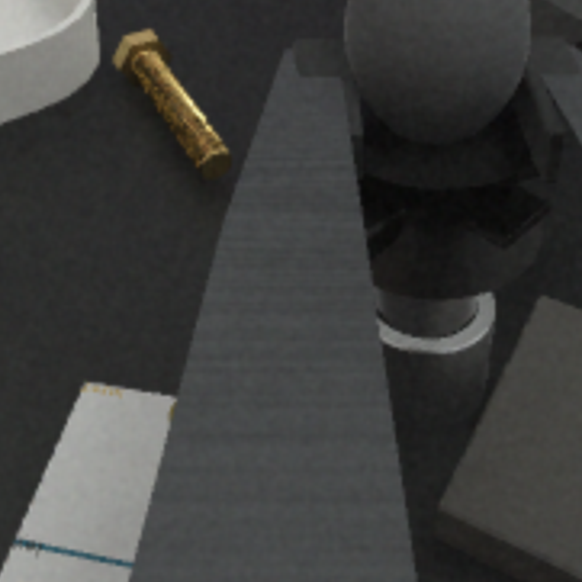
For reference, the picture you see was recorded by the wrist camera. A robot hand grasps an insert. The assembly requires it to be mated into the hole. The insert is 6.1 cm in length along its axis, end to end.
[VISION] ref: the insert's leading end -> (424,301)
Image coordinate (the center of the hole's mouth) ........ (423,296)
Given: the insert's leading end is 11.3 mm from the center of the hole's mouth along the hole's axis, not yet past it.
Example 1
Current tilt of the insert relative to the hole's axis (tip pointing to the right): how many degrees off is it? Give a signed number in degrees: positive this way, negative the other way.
2
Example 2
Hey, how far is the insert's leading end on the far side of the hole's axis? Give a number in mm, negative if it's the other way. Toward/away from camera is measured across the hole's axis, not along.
-12.3
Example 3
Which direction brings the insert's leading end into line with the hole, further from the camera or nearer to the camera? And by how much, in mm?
Further, 12.3 mm
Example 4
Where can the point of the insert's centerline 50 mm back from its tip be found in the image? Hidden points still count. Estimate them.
(436,21)
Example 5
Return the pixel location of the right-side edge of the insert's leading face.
(471,307)
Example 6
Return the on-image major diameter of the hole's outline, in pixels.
109 px
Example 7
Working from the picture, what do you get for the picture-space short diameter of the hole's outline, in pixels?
78 px
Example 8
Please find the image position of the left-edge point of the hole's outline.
(369,288)
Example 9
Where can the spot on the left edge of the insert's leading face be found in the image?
(378,296)
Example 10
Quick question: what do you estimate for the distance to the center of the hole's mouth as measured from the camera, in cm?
18.3 cm
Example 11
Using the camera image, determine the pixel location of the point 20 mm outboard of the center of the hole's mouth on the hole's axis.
(431,205)
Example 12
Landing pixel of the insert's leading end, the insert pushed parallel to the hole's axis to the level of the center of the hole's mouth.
(420,353)
